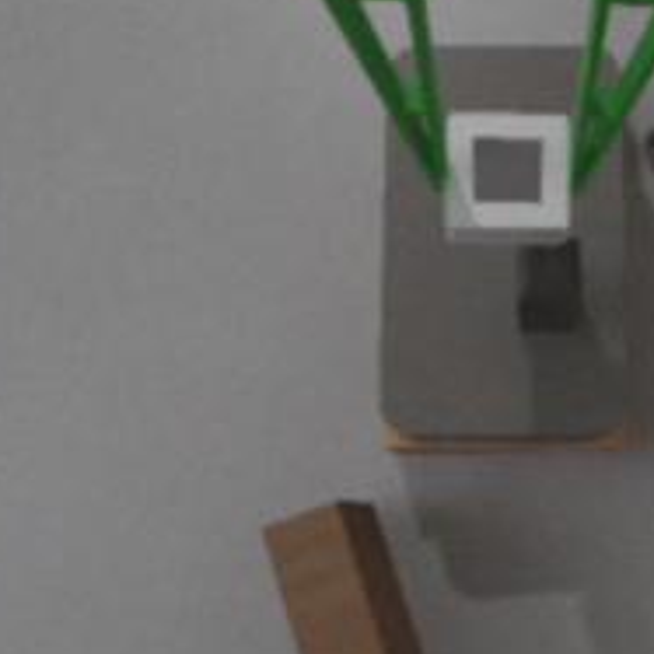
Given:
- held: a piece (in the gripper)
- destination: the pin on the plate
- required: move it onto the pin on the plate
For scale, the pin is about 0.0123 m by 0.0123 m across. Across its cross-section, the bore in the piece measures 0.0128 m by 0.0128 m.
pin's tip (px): (549, 265)
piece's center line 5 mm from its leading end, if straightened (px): (507, 180)
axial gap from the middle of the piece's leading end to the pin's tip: 2.3 mm
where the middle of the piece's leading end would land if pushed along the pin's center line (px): (508, 194)
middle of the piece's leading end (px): (507, 190)
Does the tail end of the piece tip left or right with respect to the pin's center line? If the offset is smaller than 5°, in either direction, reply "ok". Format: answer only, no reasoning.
ok
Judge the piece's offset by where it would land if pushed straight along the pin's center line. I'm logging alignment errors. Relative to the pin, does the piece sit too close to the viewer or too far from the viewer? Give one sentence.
It sits too far from the viewer.
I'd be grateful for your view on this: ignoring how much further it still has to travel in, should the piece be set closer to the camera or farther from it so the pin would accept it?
closer
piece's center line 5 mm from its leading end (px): (507, 179)
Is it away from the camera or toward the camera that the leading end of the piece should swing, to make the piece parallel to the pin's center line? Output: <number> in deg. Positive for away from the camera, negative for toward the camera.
3
